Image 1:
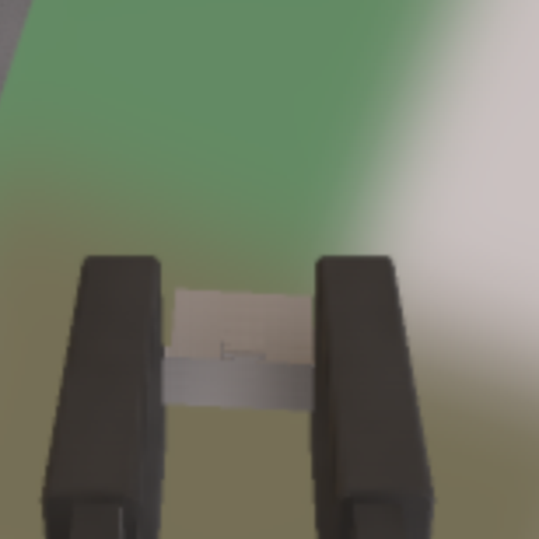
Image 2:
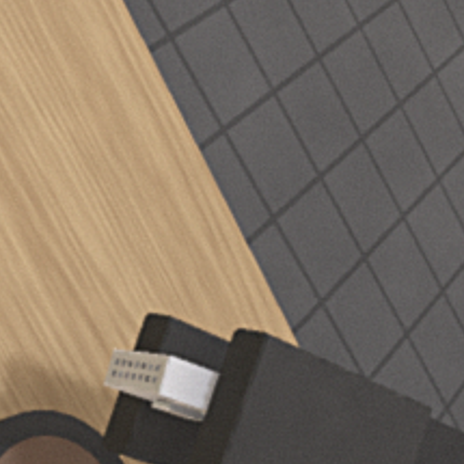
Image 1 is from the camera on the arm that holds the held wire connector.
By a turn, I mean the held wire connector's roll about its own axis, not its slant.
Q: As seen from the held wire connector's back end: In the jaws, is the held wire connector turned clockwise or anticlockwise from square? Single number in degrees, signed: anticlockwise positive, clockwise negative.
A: -3
